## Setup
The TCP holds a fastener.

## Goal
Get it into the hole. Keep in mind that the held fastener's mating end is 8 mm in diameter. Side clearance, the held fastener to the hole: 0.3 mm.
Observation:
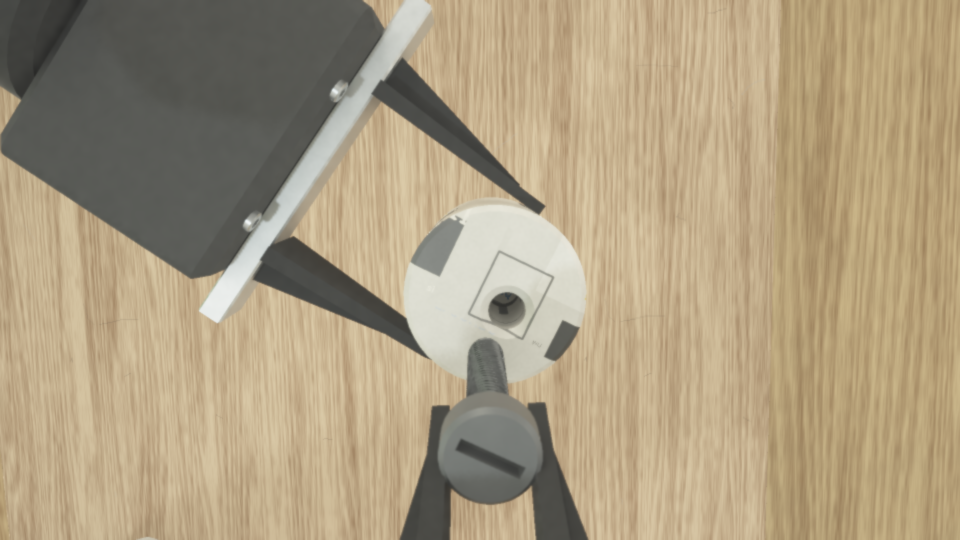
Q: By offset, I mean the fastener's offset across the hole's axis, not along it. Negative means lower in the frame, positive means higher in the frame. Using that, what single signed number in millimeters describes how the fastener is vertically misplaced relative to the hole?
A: -8.7 mm
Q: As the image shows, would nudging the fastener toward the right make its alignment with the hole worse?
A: No
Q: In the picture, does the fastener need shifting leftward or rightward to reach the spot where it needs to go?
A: It needs shifting rightward.
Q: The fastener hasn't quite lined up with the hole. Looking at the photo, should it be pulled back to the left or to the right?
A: It should be pulled back to the right.
